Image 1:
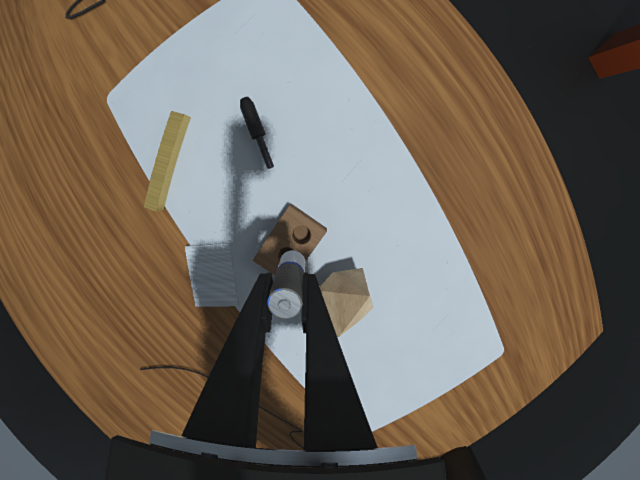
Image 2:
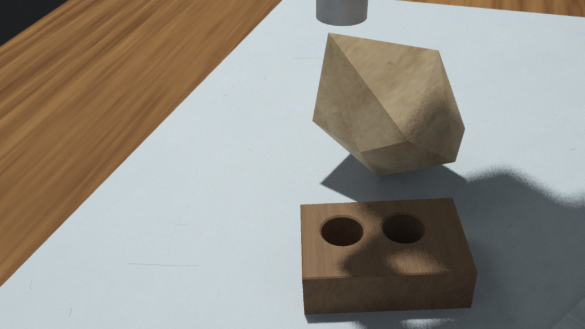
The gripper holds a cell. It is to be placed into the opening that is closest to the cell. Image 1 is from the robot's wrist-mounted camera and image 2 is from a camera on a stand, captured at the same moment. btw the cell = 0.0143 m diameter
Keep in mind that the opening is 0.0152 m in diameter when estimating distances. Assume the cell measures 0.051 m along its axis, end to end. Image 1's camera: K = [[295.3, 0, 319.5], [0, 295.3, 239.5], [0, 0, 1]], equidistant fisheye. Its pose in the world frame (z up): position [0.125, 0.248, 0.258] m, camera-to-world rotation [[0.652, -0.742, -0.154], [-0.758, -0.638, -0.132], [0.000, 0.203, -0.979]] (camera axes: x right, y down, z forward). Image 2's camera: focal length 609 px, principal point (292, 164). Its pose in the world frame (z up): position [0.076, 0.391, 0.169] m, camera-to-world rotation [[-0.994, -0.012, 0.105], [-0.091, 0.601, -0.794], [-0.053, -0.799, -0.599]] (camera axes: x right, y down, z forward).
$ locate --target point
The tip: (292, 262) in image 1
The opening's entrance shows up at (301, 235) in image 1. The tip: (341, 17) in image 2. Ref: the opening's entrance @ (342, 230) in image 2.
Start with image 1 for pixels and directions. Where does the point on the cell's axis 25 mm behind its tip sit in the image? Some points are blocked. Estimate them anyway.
(289, 280)
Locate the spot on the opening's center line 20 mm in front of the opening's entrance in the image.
(299, 240)
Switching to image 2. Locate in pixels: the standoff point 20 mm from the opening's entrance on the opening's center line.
(341, 186)
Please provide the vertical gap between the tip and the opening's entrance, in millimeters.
80.7
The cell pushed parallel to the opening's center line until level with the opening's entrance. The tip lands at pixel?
(342, 229)
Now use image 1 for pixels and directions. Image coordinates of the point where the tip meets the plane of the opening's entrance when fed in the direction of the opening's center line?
(301, 235)
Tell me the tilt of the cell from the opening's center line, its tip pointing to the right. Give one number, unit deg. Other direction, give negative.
-1
